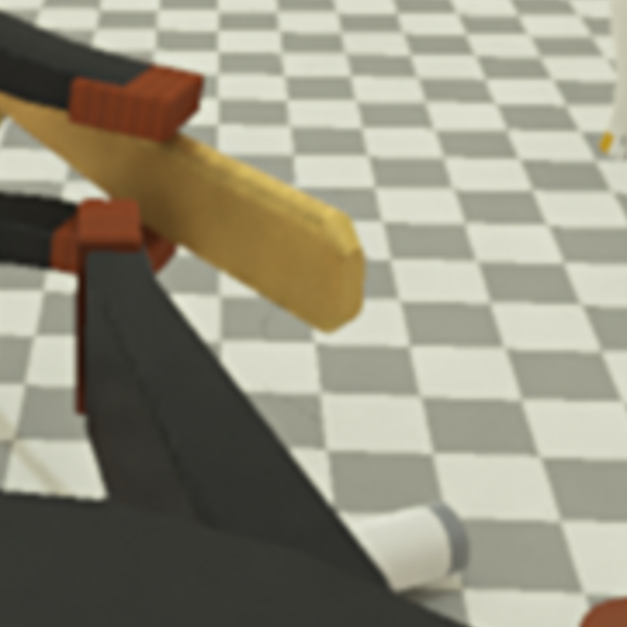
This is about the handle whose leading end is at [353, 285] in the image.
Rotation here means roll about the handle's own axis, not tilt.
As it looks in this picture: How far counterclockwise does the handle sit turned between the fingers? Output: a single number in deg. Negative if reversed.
8.8
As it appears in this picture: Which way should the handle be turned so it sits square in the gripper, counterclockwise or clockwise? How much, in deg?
Clockwise, 8.8°
